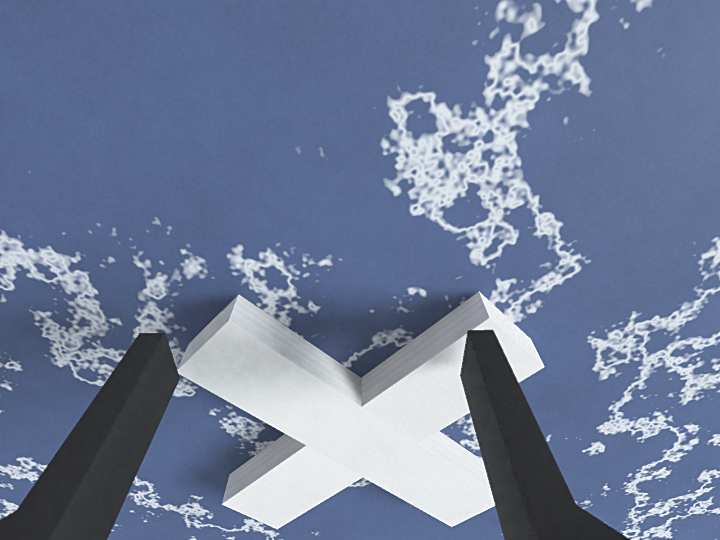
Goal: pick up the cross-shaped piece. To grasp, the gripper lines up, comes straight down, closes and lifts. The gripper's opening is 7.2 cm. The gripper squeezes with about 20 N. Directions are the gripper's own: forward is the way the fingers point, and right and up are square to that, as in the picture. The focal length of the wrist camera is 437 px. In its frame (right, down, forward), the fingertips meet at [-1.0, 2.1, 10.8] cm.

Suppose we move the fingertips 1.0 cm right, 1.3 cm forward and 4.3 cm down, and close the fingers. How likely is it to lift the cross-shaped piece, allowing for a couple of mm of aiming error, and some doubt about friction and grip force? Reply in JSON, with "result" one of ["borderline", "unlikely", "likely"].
{"result": "likely"}
